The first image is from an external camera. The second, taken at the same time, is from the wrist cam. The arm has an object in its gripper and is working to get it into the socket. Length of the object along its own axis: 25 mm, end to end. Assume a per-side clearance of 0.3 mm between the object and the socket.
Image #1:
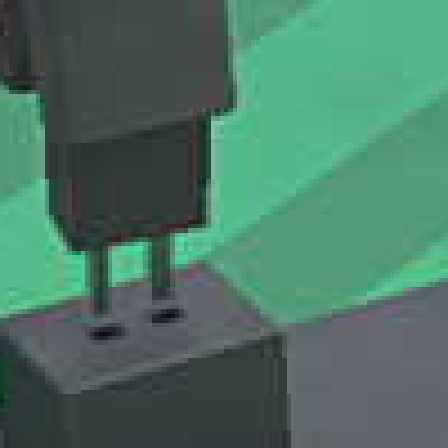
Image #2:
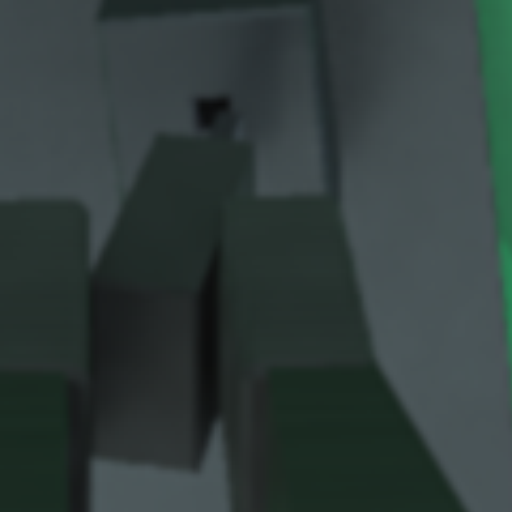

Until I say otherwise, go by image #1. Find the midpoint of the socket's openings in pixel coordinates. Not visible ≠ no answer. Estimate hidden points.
x=135, y=322
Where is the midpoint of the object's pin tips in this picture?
x=128, y=303
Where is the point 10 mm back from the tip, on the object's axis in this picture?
x=127, y=196
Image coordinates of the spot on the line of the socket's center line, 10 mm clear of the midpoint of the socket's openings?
x=126, y=208
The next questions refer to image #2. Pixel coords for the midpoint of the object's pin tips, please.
x=230, y=159
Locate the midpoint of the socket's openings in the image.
x=218, y=151
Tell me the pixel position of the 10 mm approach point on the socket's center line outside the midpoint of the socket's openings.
x=208, y=228
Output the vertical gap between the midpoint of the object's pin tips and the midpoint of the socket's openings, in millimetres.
1.3
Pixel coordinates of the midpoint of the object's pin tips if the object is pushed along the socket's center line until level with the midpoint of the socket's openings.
x=231, y=149
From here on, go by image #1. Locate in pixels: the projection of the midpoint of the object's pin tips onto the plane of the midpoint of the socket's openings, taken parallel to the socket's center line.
x=129, y=317
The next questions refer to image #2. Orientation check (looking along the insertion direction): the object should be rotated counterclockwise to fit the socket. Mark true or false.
True
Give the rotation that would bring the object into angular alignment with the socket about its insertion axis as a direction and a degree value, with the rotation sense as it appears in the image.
anticlockwise 7 deg
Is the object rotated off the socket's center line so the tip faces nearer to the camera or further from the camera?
nearer
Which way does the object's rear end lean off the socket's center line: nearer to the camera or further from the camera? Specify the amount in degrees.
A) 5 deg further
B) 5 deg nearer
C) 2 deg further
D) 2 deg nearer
C
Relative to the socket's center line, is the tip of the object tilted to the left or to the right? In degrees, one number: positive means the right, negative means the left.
8
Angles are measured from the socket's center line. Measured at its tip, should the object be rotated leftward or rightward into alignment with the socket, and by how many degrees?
Leftward, 8°
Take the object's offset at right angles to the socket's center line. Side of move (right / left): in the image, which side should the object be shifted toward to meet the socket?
Left
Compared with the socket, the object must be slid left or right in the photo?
Left
